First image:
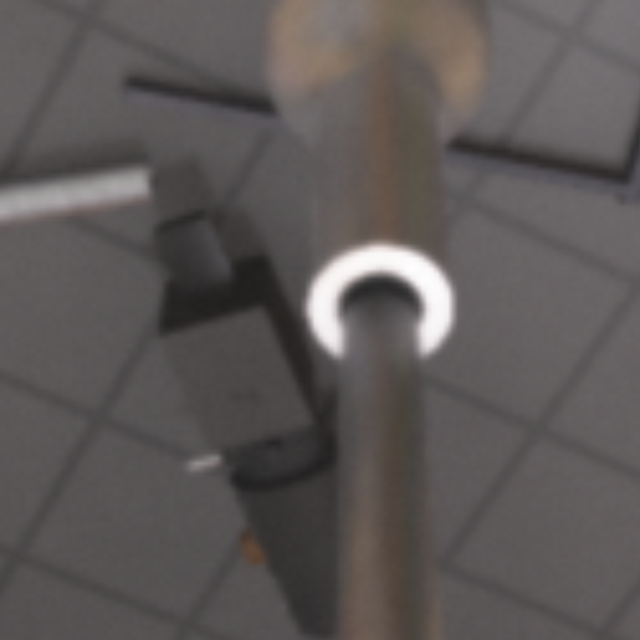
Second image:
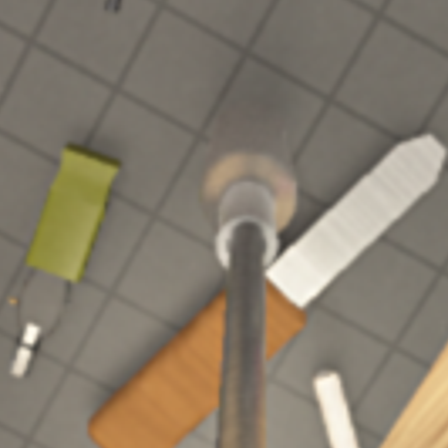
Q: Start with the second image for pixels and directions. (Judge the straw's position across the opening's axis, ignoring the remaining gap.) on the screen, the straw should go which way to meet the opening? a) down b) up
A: a
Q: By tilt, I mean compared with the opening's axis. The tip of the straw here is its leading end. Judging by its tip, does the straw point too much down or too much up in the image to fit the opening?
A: up
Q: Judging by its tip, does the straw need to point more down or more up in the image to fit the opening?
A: down
